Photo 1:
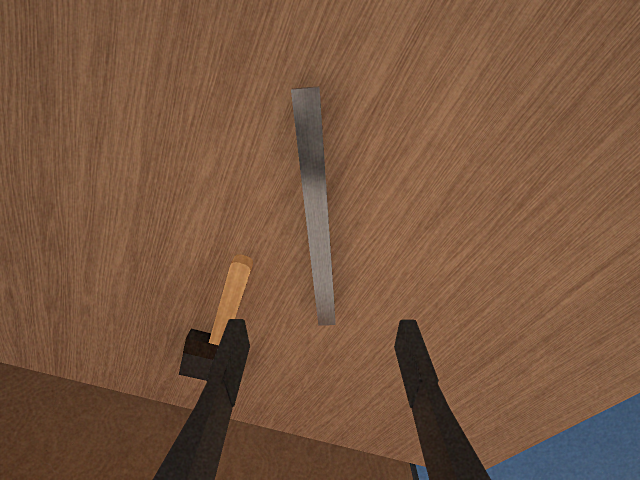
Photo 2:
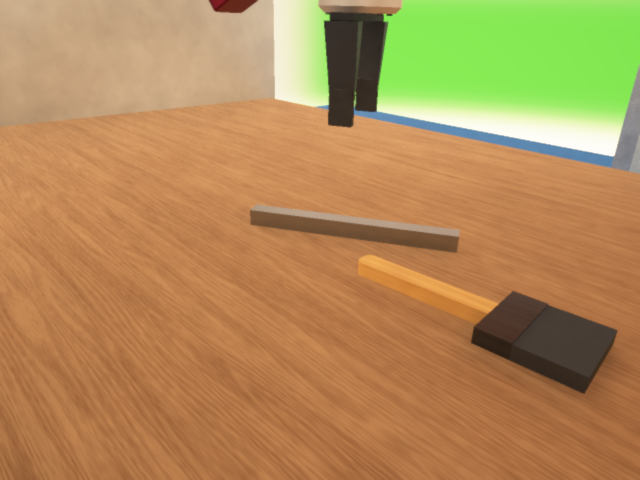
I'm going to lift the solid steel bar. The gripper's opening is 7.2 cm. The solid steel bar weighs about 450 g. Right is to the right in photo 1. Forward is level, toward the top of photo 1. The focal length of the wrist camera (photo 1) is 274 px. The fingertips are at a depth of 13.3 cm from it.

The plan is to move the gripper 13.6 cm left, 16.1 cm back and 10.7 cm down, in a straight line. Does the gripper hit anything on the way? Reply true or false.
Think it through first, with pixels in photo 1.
Path of the gripper's tip: (322, 333) to (200, 352)
Height above the table: 11.4 cm to 0.7 cm
After 22.3 cm, a finger hits the paintbrush at (236, 350).
Answer: true

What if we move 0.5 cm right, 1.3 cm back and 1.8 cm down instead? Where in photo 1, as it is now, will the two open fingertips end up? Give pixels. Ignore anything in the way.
(266, 323) and (394, 324)

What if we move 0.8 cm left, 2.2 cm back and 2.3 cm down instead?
(248, 327) and (368, 328)
